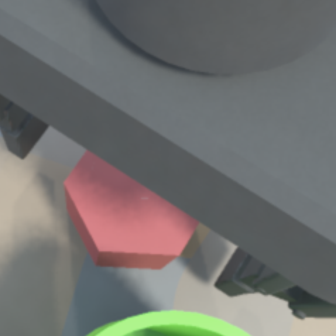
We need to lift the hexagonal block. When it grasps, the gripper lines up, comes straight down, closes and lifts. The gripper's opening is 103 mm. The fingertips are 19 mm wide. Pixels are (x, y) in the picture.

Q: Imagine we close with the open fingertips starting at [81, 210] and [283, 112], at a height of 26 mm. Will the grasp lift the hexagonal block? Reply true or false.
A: false
